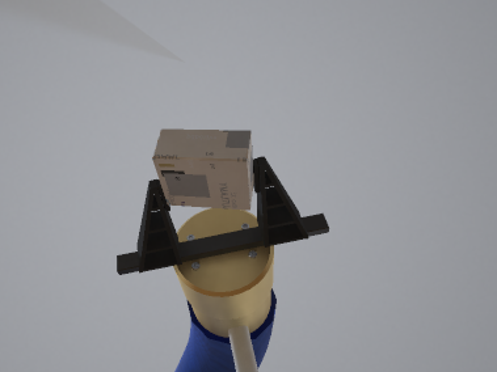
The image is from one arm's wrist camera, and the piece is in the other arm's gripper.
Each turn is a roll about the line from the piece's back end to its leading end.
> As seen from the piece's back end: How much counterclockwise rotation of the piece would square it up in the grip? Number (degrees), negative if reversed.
-19
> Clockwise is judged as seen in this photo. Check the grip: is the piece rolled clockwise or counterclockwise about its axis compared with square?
Clockwise
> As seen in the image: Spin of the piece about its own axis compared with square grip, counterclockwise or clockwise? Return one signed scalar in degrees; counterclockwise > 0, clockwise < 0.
-19
